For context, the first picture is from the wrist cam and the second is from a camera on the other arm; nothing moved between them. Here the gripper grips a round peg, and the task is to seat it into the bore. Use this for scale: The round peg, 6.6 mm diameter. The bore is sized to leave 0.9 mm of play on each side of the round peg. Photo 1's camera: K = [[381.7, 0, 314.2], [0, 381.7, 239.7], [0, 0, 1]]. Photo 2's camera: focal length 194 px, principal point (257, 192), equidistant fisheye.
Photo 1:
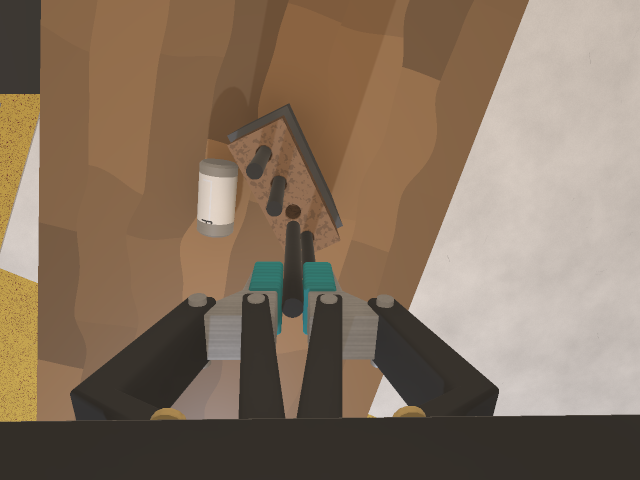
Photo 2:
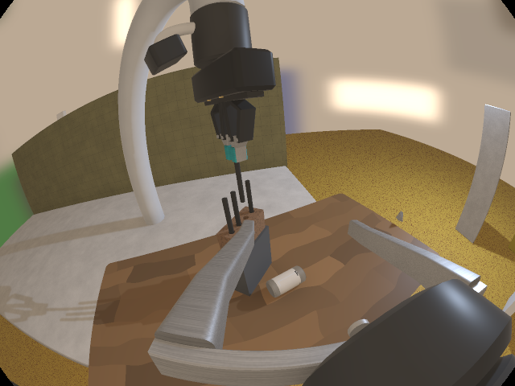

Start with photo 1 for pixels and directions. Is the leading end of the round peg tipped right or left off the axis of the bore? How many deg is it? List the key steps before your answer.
Leading end at (293, 227)
50 mm back along its center line: (292, 272)
If it were straight, that would be at (292, 272)
The difference has a component of 0.2 px right
At about 2.8 px/mm, that's 0.2 / 2.8 = 0.1 mm
Its back end leans asin(0.1 / 50) = 0° that way
Answer: 0°
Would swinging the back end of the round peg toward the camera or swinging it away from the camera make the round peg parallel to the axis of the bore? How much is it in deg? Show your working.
Leading end at (293, 227)
50 mm back along its center line: (292, 272)
If it were straight, that would be at (292, 272)
The difference has a component of 0.1 px away from the camera
At about 2.54 px/mm, that's 0.1 / 2.54 = 0.0 mm
Its back end leans asin(0.0 / 50) = 0° that way
Answer: 0°
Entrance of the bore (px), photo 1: (293, 211)
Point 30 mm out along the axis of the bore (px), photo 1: (292, 229)
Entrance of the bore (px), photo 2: (245, 217)
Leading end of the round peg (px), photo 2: (242, 201)
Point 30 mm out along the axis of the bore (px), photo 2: (242, 198)
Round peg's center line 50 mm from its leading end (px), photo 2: (237, 165)
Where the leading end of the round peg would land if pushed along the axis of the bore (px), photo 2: (245, 217)
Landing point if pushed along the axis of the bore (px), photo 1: (293, 211)
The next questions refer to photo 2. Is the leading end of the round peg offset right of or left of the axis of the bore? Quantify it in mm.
0.0 mm
